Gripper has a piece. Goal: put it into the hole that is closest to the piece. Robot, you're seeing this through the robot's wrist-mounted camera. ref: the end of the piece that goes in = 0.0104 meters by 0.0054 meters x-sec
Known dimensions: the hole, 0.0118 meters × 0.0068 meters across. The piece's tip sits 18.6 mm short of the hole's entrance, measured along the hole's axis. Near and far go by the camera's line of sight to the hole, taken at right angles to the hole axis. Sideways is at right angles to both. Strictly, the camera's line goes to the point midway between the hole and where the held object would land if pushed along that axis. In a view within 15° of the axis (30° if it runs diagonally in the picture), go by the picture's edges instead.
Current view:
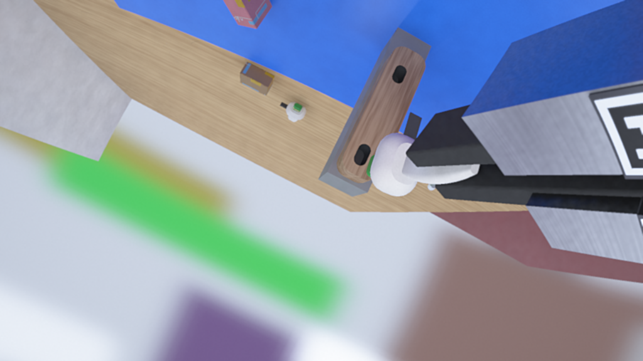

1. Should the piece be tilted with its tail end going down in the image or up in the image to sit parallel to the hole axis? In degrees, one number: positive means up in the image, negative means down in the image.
10
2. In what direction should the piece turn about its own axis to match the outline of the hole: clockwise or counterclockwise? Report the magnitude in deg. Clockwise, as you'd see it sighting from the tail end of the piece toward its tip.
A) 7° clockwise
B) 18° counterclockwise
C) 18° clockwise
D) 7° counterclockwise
A
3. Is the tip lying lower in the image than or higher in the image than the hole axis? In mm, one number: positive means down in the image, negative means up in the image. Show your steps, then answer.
Tip at (373, 166), hole at (362, 154)
Gap along the axis ≈ 18.6 mm
Pushed straight in, it lands at (362, 171)
Its miss has a component of 14.5 px down in the image
Scale that way ≈ 1.99 px/mm
Offset = 14.5 / 1.99 = 7.3 mm
Answer: 7.3
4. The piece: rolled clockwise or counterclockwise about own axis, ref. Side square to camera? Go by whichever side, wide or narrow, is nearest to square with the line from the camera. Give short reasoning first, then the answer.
Across its tip, its midline runs from (369, 176) to (376, 156)
Square to the camera, that would run from (373, 177) to (372, 155)
So it's rolled about 24° clockwise
Answer: Clockwise
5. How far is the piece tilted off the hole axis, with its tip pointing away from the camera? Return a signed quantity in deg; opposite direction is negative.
-5
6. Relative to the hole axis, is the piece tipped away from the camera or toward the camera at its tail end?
Away
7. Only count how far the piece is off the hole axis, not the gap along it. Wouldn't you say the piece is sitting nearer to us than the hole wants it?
Yes
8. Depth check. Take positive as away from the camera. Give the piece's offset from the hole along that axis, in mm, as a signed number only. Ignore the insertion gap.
-4.5
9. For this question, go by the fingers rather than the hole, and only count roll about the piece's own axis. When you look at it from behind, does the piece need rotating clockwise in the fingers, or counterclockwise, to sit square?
clockwise
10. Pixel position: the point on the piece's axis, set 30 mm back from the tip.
(408, 163)
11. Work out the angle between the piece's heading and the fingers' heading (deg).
0°
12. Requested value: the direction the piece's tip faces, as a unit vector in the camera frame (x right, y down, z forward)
[-0.30, 0.00, 0.95]
